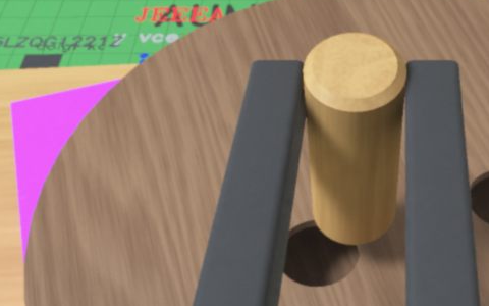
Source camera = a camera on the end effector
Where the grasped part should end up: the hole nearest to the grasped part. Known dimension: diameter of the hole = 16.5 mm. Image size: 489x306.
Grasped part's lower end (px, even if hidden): [354, 211]
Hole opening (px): [318, 252]
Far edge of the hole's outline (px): [317, 219]
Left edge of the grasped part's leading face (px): [320, 213]
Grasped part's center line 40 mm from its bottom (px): [355, 81]
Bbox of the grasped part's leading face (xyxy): [320, 183, 388, 241]
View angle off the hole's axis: 37°
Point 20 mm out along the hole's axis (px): [313, 186]
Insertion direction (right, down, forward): [-0.02, 0.71, 0.70]
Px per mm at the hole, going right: 5.0
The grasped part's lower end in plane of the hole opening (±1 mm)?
No
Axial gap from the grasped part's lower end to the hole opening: 9.6 mm
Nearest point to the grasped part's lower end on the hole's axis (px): [316, 221]
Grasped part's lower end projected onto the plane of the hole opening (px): [355, 241]
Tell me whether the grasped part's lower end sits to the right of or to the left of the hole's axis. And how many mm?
Right, 7.5 mm
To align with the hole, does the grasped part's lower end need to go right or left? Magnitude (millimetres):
Left, 7.5 mm
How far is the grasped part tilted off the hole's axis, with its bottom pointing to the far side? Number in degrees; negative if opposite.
8
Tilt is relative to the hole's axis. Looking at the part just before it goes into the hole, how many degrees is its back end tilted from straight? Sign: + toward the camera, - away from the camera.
+8°
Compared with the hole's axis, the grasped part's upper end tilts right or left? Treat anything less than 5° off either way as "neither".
neither
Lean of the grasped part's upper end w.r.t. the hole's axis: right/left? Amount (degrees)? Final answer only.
Right, 1°
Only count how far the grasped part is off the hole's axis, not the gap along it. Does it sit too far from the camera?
Yes.
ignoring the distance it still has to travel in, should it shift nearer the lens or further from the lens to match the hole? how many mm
nearer the lens, 2.0 mm
